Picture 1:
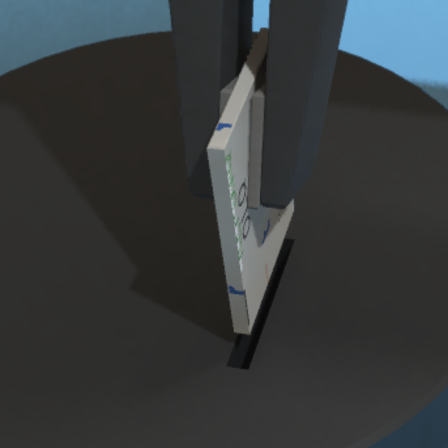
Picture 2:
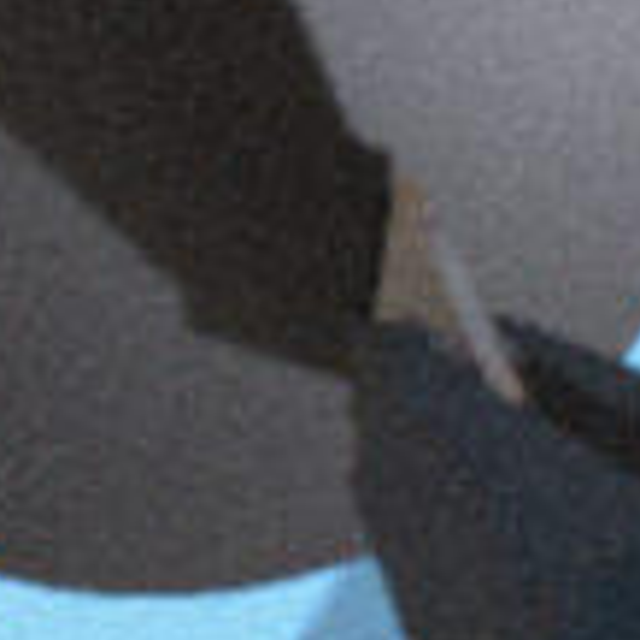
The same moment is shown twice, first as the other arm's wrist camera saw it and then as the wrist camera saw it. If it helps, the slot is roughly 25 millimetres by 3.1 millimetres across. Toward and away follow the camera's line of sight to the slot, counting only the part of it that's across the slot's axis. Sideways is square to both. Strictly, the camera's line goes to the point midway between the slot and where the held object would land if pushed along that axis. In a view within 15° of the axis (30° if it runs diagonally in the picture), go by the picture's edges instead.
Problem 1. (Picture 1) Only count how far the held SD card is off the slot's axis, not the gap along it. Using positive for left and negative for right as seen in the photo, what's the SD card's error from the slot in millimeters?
-0.8 mm
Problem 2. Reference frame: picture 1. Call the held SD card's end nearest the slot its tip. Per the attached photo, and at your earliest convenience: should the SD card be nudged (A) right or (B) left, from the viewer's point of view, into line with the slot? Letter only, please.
B
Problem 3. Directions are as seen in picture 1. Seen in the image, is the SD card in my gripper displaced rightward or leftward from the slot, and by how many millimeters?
Rightward, 0.8 mm
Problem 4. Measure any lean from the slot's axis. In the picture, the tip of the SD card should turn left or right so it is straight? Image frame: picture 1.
left
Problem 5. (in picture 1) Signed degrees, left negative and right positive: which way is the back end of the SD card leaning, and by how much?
-2°
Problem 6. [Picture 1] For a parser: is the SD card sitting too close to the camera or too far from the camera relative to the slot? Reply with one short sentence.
It is too far from the camera.
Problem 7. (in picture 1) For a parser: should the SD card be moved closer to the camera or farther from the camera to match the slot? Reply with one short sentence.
It should be moved closer to the camera.
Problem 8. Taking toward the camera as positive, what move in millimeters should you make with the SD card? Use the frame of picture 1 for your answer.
3.0 mm
